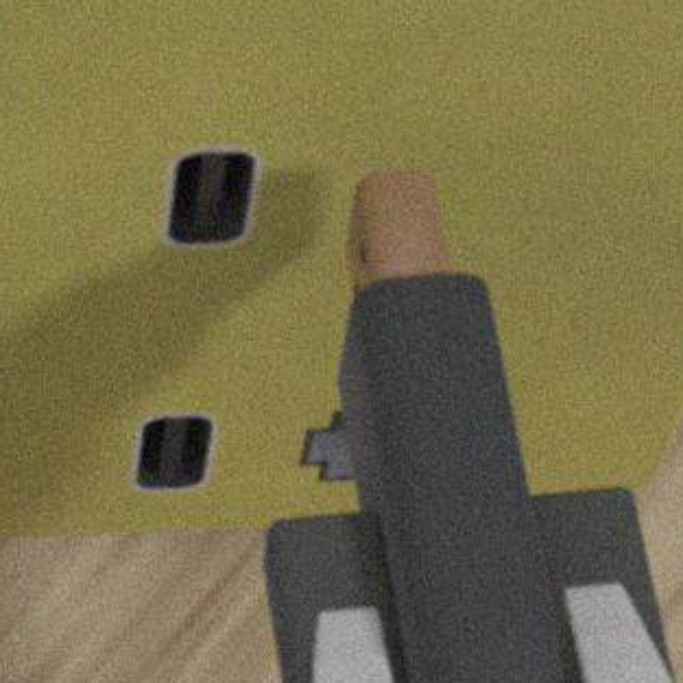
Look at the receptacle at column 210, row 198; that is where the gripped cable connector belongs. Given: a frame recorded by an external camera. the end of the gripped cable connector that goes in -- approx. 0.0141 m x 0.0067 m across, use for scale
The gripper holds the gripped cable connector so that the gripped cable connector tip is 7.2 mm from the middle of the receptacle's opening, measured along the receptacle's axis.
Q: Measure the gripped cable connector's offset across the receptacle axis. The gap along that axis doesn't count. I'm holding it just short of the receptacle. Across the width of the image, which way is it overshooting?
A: To the right.

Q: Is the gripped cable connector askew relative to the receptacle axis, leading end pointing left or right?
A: Left

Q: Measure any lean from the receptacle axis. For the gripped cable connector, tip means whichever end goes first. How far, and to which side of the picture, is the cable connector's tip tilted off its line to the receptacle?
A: 2° to the left

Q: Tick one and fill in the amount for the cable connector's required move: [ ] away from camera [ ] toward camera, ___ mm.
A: Away from camera, 4.6 mm

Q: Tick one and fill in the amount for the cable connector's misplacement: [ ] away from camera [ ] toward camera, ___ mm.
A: Toward camera, 4.6 mm

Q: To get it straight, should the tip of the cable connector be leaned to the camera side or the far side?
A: Lean it 2° to the far side.

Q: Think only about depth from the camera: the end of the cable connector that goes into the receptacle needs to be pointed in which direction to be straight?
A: Away from the camera

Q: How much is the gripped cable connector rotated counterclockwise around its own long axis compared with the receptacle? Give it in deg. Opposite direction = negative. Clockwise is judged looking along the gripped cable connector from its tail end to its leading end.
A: 2

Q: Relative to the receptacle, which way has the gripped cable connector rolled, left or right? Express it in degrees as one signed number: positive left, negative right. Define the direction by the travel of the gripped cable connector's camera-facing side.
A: 2

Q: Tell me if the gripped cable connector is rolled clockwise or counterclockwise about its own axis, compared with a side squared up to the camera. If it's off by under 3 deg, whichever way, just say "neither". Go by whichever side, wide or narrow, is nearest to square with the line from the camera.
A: Clockwise

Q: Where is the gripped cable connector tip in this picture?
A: (388, 214)

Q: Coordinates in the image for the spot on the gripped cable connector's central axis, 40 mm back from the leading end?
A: (467, 633)

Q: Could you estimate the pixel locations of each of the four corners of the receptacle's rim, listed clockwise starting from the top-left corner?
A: (177, 152), (257, 149), (242, 242), (165, 245)

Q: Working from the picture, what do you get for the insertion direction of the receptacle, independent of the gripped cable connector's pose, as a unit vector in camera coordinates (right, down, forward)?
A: [-0.07, -0.86, 0.51]

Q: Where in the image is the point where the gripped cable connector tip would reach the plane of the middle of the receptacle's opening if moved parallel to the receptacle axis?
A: (378, 145)

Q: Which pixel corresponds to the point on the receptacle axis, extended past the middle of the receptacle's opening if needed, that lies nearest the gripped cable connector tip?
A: (218, 266)

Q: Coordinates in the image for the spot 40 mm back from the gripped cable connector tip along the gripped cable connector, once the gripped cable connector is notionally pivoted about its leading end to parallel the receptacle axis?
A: (448, 628)
